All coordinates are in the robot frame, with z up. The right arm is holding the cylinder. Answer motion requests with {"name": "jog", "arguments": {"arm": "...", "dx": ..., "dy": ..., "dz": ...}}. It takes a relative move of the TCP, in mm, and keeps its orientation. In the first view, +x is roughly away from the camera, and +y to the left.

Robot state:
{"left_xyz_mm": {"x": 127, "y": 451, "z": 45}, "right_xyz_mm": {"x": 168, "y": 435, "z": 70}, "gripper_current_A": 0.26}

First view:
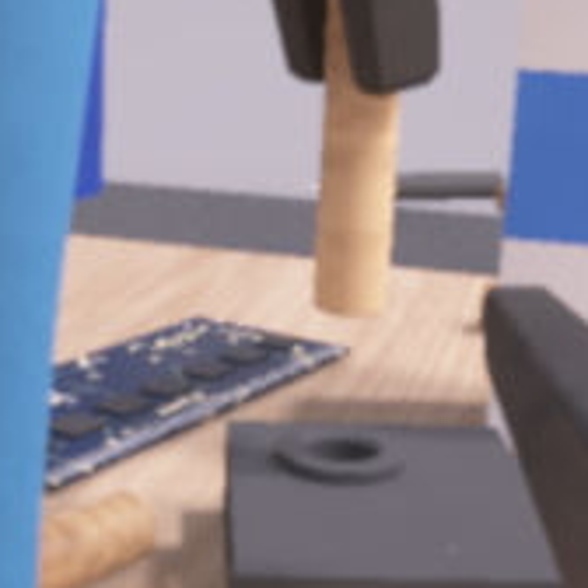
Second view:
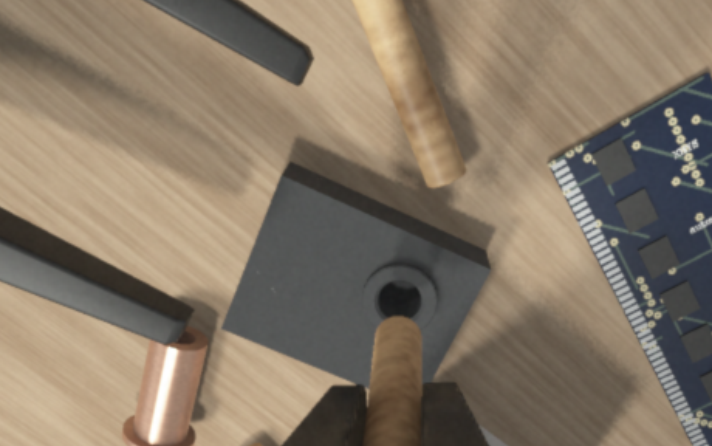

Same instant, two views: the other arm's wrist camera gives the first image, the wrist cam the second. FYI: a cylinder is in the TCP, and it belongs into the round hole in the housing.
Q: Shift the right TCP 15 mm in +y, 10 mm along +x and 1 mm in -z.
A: {"name": "jog", "arguments": {"arm": "right", "dx": 10, "dy": 15, "dz": -1}}
